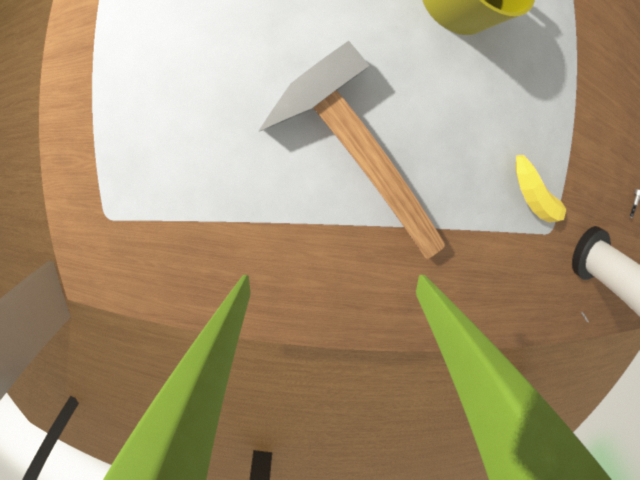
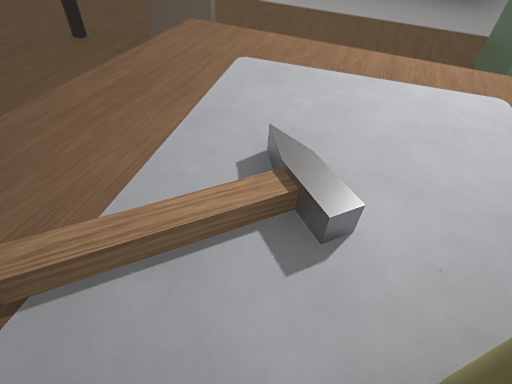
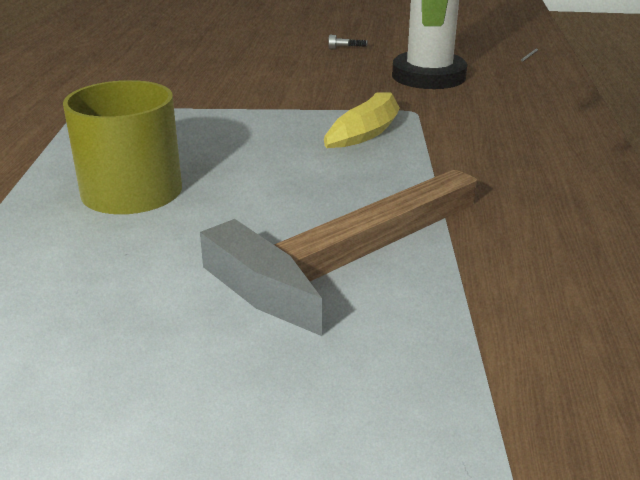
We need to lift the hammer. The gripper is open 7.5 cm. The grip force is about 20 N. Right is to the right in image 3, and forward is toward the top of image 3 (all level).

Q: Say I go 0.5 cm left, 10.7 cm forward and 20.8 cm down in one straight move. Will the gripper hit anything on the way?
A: Yes.
